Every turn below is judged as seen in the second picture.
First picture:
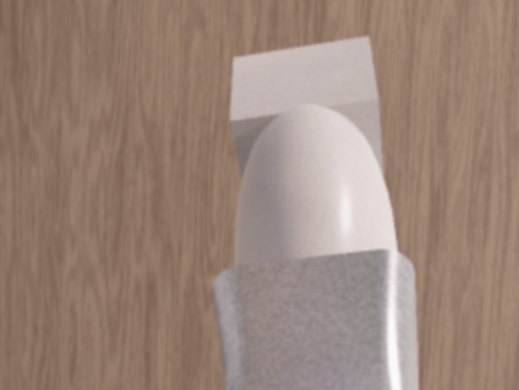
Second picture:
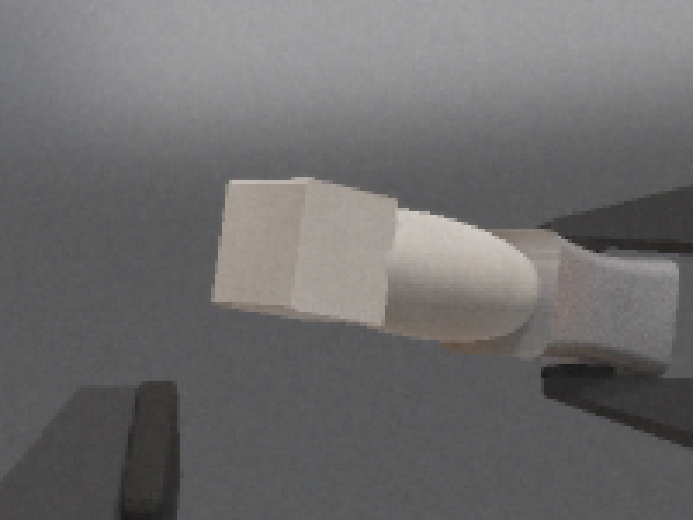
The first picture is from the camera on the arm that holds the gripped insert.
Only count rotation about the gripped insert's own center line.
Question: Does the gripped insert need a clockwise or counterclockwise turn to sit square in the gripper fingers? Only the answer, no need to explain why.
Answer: counterclockwise

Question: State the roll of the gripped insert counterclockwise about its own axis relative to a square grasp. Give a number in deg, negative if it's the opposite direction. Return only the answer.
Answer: -10
